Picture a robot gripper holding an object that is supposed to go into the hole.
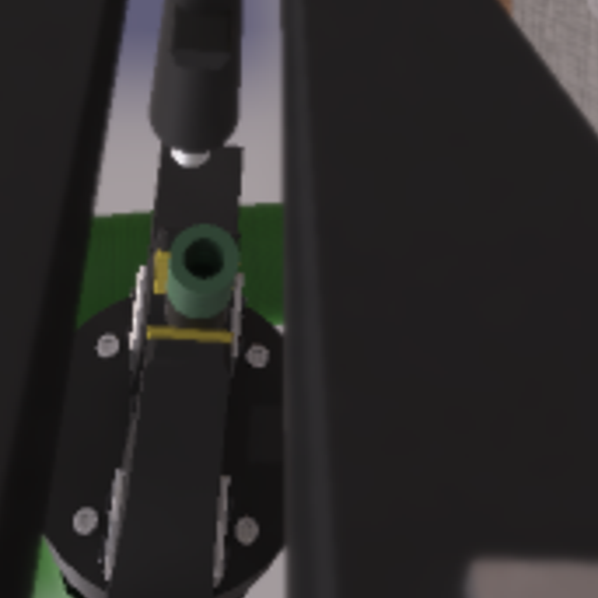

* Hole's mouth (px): (204, 258)
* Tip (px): (191, 149)
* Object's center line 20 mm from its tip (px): (197, 77)
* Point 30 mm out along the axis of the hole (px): (216, 174)
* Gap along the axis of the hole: 18 mm
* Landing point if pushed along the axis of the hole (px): (185, 200)
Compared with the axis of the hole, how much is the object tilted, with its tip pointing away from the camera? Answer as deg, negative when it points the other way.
-0.8
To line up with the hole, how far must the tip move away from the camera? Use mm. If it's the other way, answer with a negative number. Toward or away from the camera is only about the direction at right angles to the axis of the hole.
-8
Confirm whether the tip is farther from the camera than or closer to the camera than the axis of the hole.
Farther
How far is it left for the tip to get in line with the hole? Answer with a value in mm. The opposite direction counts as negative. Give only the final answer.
-3
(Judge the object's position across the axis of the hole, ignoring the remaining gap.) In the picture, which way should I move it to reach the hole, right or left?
right
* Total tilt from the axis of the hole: 0.9°
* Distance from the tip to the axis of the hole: 8 mm
